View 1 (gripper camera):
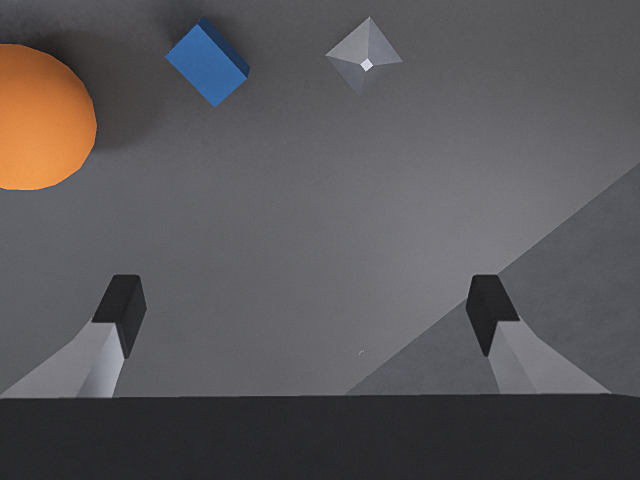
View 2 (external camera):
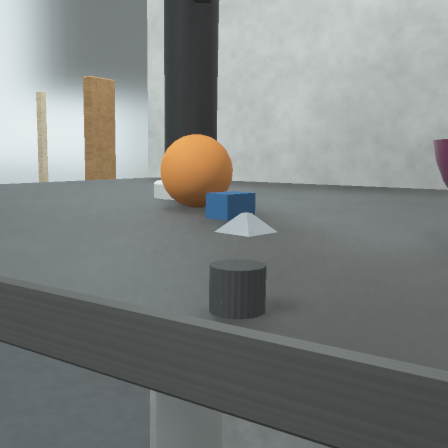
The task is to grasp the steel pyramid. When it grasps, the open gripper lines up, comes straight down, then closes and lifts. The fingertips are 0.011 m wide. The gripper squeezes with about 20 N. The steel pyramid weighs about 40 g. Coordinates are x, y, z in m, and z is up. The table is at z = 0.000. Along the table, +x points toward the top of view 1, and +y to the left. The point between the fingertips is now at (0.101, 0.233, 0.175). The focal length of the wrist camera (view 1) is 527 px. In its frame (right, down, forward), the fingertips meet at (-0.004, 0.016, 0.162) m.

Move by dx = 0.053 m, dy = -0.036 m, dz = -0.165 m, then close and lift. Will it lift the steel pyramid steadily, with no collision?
No.
